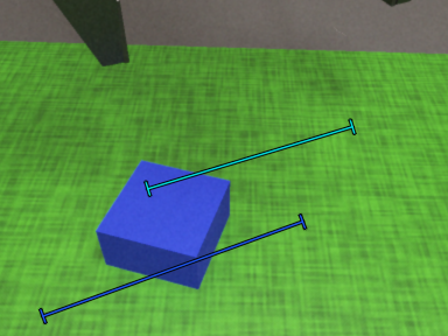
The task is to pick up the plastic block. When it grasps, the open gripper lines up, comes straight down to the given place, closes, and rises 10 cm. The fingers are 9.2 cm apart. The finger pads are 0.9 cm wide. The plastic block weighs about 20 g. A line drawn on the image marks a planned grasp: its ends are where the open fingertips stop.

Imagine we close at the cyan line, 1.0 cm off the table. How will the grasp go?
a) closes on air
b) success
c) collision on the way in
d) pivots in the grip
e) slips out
c
